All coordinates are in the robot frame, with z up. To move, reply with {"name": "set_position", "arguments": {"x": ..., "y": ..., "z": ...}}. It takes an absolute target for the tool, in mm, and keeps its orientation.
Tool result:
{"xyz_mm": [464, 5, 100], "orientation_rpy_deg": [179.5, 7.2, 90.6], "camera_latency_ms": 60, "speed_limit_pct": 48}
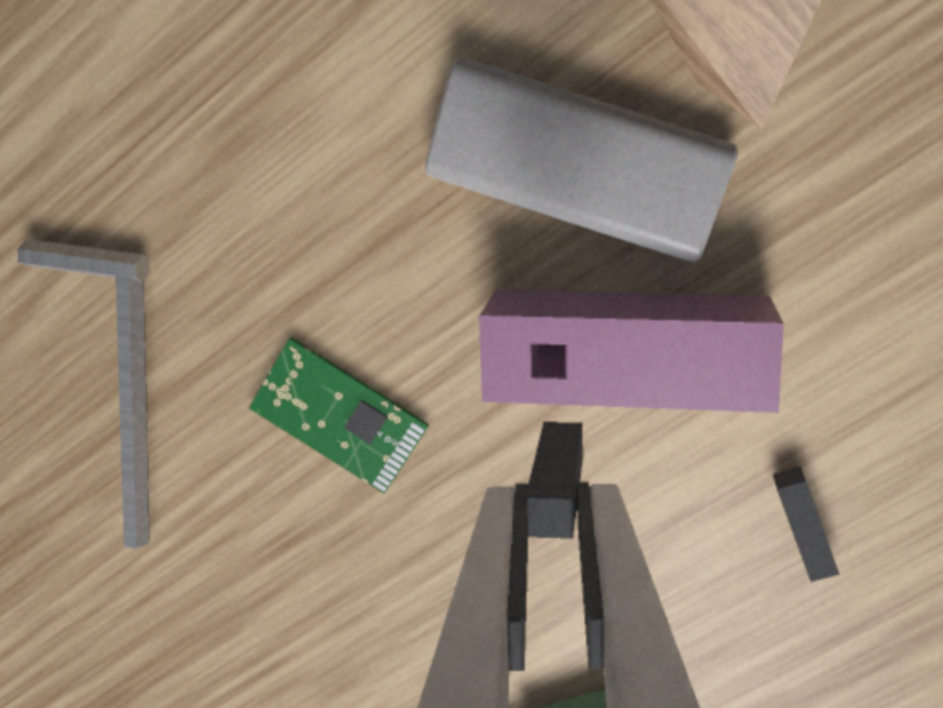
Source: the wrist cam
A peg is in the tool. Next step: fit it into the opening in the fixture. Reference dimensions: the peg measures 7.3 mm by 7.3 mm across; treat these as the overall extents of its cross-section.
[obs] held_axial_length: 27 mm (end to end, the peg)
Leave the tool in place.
{"name": "set_position", "arguments": {"x": 464, "y": 5, "z": 100}}
